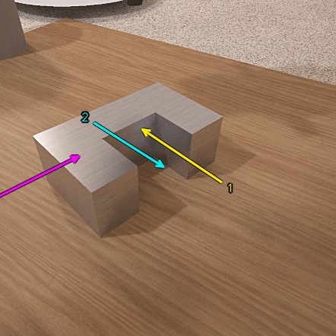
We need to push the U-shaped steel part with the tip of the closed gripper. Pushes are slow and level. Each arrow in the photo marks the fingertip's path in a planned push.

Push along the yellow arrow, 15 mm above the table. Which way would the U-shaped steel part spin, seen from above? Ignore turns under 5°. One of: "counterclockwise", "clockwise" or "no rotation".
counterclockwise
